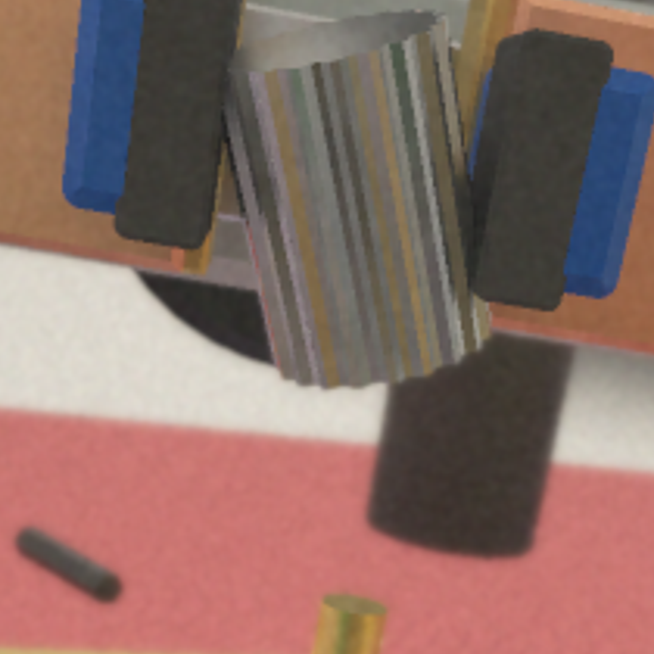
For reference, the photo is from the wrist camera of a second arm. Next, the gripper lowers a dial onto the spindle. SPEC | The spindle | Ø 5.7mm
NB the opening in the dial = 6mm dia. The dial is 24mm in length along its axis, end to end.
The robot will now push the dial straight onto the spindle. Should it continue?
Not yet. Tilt the dial's tail end 20 degrees right and 13 degrees away from the camera, pivoting on its leading end. Shift the dial 1.4 mm right and 5.8 mm towards the camera. Then slide it straight on.

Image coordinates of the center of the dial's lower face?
(383, 347)

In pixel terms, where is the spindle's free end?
(355, 604)

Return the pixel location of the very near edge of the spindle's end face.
(353, 613)

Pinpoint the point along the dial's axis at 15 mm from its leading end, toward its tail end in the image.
(348, 160)

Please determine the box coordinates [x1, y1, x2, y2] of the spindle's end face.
[321, 593, 388, 615]

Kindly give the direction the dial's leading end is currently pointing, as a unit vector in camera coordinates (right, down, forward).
[0.19, 0.83, 0.53]

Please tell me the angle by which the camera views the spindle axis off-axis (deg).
74

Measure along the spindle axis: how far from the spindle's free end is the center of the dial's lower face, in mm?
20.2 mm

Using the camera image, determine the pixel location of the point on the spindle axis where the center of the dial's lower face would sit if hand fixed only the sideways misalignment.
(399, 359)

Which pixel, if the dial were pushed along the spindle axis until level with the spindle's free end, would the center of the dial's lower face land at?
(341, 583)

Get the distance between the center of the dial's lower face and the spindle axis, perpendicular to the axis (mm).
5.9
